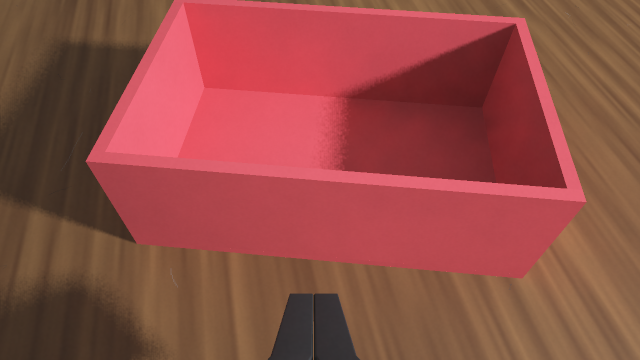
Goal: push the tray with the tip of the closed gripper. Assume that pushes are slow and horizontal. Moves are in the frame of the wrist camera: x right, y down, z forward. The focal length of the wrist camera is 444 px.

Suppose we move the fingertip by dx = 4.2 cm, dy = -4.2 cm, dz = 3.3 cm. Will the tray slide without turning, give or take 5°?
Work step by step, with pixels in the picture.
The push goes from (313, 340) to (456, 160).
In the picture, it goes mostly up.
The center of mass is at (336, 138). Projected to the push's height, it's at (339, 90).
The push's line passes right of the center of mass.
Pushing up, right of the center of mass, turns it counterclockwise.
Answer: No.

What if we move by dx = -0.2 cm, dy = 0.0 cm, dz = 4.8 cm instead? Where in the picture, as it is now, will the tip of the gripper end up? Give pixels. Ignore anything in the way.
(309, 288)
